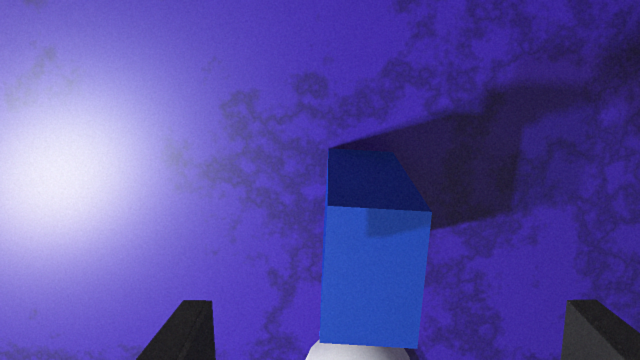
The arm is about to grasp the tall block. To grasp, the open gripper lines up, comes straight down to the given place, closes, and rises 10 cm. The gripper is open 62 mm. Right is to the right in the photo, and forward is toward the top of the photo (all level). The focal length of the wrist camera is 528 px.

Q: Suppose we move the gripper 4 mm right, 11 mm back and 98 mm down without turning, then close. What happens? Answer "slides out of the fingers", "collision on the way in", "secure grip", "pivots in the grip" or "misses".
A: secure grip

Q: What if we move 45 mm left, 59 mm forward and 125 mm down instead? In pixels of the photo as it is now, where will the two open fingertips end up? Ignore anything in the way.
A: (160, 37) and (319, 35)

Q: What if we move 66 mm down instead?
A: (261, 231) and (467, 230)

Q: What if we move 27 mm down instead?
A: (240, 285) and (510, 285)
